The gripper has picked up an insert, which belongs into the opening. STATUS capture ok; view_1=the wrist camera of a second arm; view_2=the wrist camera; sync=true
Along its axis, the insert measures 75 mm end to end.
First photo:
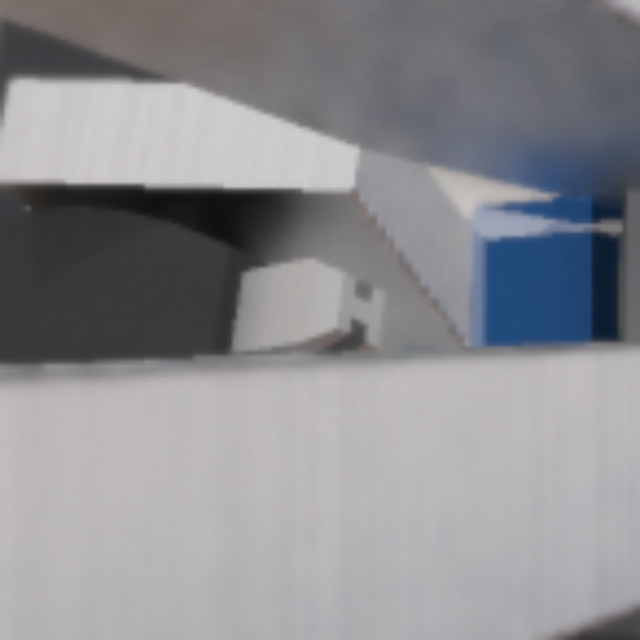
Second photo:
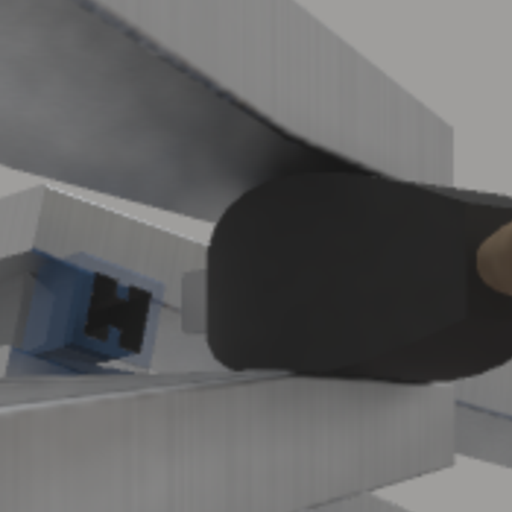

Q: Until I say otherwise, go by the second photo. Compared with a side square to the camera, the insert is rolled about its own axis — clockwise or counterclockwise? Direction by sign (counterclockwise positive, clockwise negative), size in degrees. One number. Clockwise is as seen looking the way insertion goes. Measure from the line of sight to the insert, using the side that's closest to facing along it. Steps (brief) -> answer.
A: Across its tip, its midline runs from (197, 286) to (197, 326)
Square to the camera, that would run from (194, 287) to (200, 326)
So it's rolled about 10° clockwise
Final answer: -10
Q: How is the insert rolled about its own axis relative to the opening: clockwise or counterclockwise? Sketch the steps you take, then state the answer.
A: Across its tip, its midline runs from (197, 286) to (197, 326)
Matched to the opening, that would run from (201, 287) to (193, 325)
So it's rolled about 15° counterclockwise
Final answer: Counterclockwise
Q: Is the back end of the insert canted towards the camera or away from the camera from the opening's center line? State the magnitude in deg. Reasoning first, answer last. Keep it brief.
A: Tip at (197, 306)
20 mm back along its center line: (379, 281)
If it were straight, that would be at (384, 253)
The difference has a component of 11.8 px towards the camera
At about 12.3 px/mm, that's 11.8 / 12.3 = 1.0 mm
Its back end leans asin(1.0 / 20) = 3° that way, so its tip points away from the camera
Final answer: 3° towards
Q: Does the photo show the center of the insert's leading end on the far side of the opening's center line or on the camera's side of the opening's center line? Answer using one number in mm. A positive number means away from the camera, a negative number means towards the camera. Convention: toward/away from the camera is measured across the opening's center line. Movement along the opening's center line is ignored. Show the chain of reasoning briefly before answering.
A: The second photo: tip at (197, 306), opening at (118, 313)
The first photo: tip at (360, 310), opening at (520, 296)
Let g be the gap along the axis, d the offset away from the second photo's camera, and s the offset downward in the second photo
s ≈ 1.1 mm
In the second photo it looks 5.4 mm out along the axis: 0.53 g + 0.85 d - 0.01 s = 5.4
In the first photo it looks 7.5 mm out along the axis: 0.77 g + 0.5 d + 0.4 s = 7.5
Solving: g = 8.5 mm, d = 1.1 mm
Final answer: 1.1
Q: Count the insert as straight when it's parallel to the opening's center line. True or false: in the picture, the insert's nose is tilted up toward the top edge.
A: True
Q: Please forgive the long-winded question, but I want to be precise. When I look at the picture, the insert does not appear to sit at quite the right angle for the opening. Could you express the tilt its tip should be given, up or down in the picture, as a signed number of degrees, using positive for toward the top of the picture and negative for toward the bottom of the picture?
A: -4°
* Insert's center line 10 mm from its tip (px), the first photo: (213, 337)
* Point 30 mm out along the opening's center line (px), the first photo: (82, 324)
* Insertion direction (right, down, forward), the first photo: [0.86, -0.01, -0.52]
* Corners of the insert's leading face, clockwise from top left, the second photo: (180, 285), (214, 288), (214, 327), (180, 325)
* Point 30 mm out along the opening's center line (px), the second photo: (383, 234)
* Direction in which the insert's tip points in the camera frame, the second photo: [-0.63, 0.02, 0.78]
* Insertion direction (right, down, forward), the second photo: [-0.65, 0.10, 0.76]
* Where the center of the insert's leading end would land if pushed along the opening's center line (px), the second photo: (135, 324)
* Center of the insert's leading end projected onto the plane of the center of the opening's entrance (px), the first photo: (498, 302)
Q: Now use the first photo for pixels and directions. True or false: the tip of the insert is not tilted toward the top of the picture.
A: False
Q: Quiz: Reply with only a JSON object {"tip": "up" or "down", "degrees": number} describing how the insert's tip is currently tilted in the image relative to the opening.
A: {"tip": "up", "degrees": 5}
